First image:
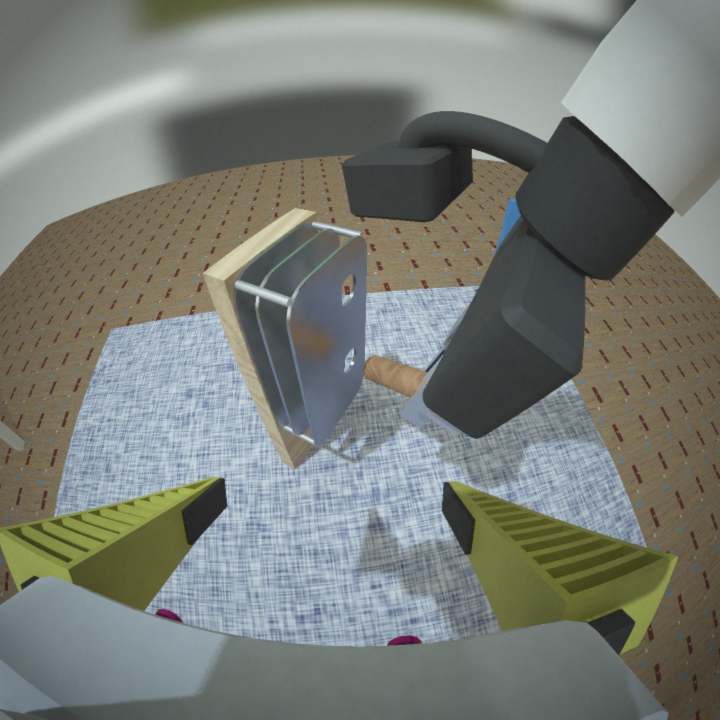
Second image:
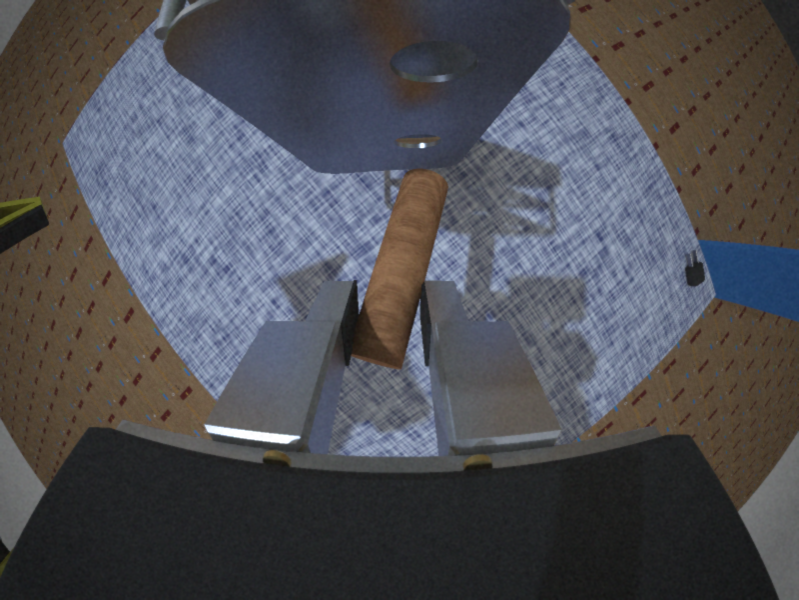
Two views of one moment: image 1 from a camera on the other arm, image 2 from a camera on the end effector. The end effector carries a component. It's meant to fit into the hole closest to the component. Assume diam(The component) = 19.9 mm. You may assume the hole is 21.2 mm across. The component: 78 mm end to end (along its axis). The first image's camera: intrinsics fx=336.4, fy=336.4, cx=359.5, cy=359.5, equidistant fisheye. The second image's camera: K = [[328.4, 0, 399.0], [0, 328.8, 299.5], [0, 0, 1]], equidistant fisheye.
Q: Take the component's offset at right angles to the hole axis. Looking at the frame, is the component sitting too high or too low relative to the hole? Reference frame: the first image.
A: Too high
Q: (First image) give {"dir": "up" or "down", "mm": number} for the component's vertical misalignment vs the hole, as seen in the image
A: {"dir": "up", "mm": 2}
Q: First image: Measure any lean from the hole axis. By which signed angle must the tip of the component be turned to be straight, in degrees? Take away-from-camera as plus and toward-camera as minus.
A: -32°
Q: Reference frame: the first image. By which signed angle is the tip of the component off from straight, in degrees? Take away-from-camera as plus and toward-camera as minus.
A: +32°
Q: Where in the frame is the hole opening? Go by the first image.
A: (349, 360)
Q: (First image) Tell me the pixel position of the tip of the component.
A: (373, 367)
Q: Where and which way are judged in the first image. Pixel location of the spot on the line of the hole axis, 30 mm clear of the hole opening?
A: (384, 375)
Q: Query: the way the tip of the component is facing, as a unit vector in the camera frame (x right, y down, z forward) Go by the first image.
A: [-0.61, -0.23, 0.76]
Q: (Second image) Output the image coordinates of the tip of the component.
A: (425, 183)
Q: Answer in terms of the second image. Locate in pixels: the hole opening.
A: (418, 141)
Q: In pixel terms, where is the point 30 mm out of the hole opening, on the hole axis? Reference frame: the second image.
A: (421, 207)
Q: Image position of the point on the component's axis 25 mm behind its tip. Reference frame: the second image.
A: (411, 232)
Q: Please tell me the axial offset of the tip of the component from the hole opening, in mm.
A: 19
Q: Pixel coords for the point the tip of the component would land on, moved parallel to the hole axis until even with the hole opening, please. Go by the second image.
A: (423, 141)
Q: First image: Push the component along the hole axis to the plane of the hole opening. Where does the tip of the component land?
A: (351, 358)
